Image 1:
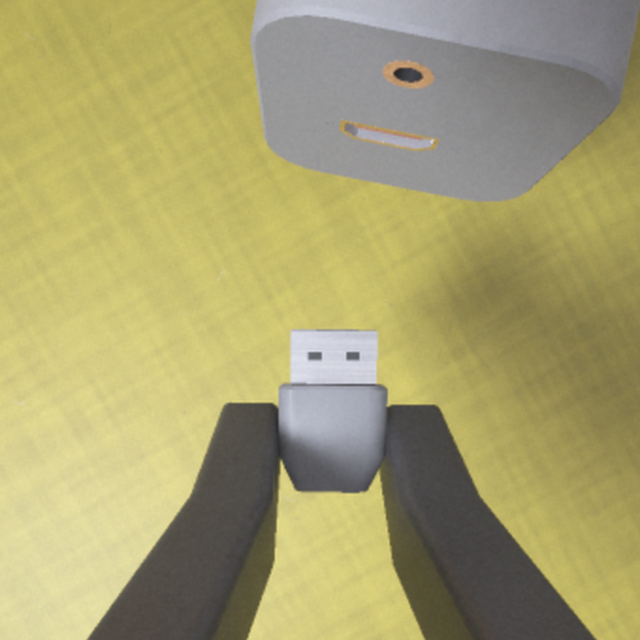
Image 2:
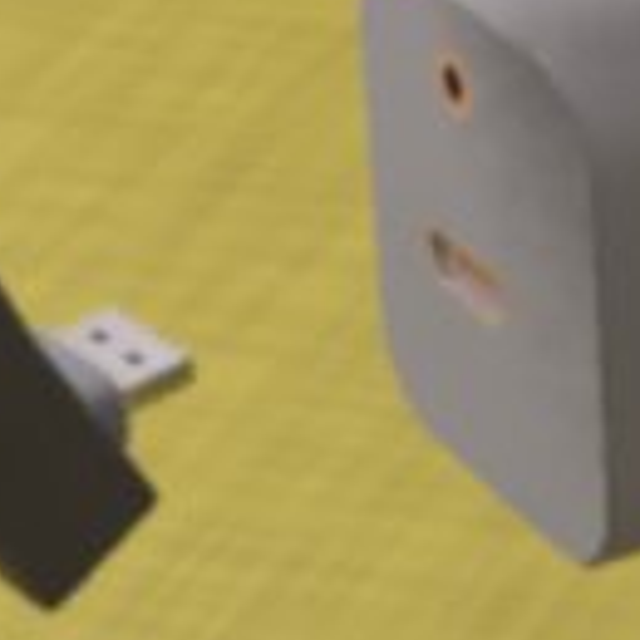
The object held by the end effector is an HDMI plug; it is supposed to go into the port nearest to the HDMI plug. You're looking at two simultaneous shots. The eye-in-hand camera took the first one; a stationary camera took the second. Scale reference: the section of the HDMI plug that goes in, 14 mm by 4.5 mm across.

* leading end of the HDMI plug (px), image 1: (333, 329)
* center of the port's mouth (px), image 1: (387, 137)
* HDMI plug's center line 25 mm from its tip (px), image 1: (331, 478)
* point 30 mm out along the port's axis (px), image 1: (354, 321)
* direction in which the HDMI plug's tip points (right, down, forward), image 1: [0.01, -0.99, -0.16]
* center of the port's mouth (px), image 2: (465, 279)
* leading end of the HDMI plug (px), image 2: (156, 349)
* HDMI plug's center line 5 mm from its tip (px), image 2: (114, 370)
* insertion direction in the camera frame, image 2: [0.92, -0.27, 0.29]
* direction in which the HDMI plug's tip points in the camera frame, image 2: [0.83, -0.41, 0.39]
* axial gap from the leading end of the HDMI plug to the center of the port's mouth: 32.0 mm
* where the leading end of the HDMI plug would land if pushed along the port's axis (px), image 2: (451, 263)
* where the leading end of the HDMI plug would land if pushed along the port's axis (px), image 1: (369, 132)

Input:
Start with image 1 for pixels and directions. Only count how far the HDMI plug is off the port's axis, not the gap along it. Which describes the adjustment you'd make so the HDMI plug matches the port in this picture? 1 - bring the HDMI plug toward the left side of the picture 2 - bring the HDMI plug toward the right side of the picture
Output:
2

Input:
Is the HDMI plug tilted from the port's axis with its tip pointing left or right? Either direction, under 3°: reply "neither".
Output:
left

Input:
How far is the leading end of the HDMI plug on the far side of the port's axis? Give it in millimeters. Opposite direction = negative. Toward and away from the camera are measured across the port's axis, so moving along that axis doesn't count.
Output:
-0.5

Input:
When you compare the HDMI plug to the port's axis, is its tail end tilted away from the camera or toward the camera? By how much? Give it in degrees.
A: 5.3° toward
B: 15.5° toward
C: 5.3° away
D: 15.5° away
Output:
C

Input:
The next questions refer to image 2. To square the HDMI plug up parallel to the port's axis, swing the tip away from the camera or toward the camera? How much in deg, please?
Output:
toward, 5.9°

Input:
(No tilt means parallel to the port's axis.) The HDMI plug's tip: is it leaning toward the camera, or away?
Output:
away
